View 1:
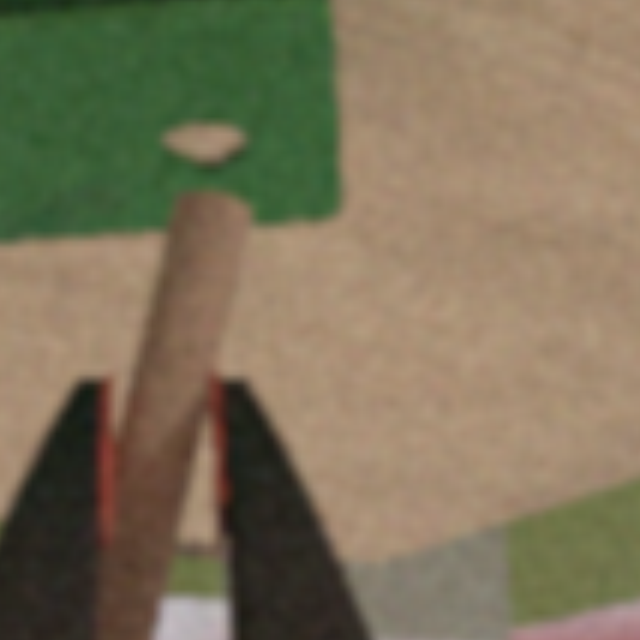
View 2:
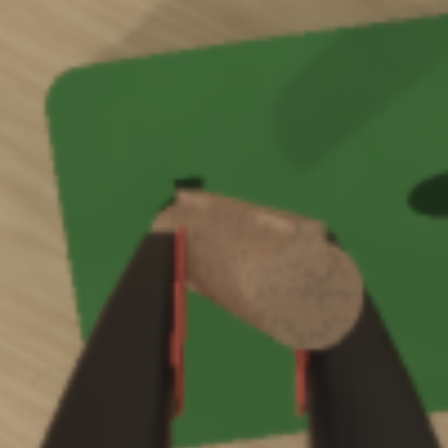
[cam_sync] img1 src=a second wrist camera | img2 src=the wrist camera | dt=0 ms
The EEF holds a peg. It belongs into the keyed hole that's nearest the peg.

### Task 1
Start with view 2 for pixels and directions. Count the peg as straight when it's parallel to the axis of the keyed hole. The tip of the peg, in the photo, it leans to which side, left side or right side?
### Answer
left
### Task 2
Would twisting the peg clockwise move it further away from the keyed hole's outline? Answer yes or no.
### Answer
Yes
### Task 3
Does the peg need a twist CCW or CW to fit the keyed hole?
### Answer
It needs an 8° twist CCW.
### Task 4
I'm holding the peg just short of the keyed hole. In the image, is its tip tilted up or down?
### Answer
Down
